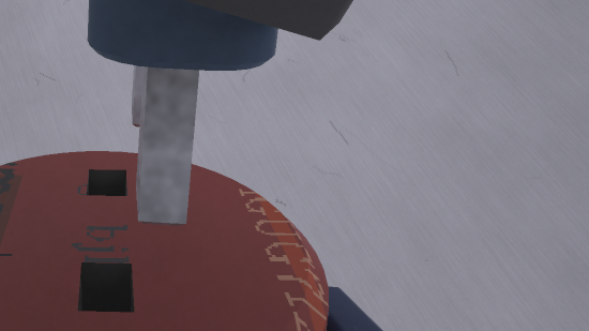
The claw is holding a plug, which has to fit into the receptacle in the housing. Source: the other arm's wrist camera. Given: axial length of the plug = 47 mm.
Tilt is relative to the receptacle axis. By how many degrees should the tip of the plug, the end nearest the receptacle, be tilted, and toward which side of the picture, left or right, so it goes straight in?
2° to the right
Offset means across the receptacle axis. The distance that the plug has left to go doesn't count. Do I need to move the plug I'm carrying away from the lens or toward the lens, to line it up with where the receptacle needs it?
I need to move it away from the lens.
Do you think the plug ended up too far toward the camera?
Yes
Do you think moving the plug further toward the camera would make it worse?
Yes
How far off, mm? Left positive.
-5.0 mm
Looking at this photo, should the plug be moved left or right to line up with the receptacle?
It should be moved left.
